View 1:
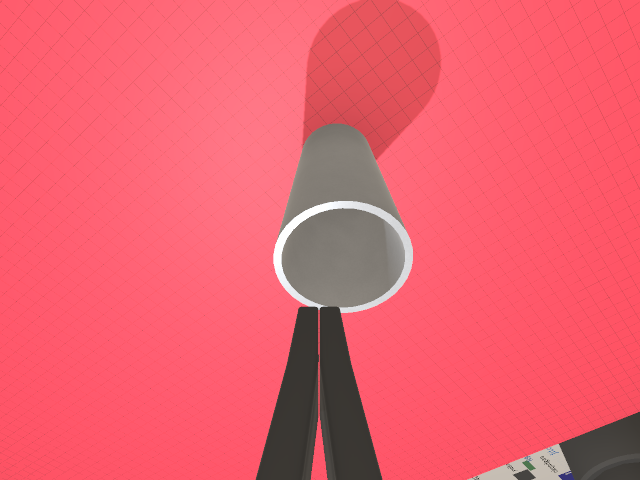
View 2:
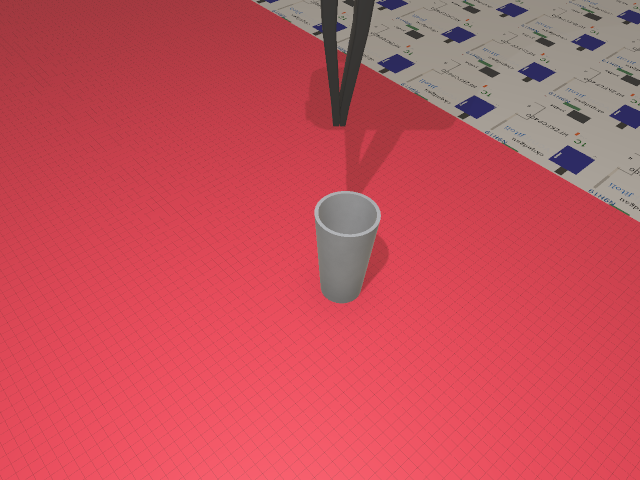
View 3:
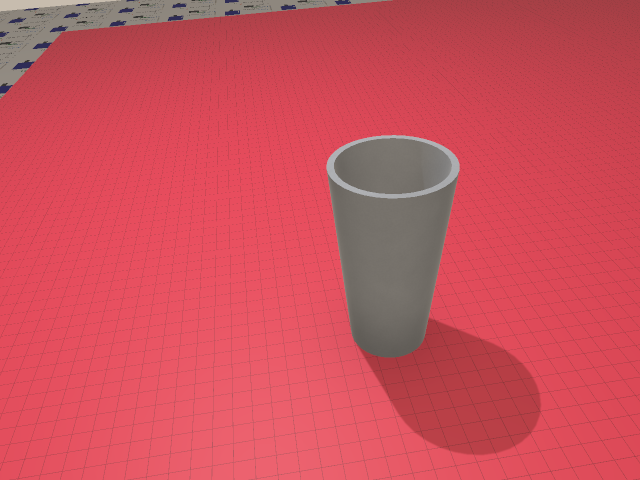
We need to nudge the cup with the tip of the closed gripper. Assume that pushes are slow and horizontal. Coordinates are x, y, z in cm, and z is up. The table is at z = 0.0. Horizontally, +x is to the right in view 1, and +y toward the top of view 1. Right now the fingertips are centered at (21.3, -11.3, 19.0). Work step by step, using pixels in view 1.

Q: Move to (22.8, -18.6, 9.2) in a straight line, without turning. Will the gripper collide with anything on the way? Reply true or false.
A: Path of the gripper's tip: (319, 335) to (348, 300)
Height above the table: 19.0 cm to 9.2 cm
After 10.1 cm, a finger hits the cup at (345, 311).
Answer: true
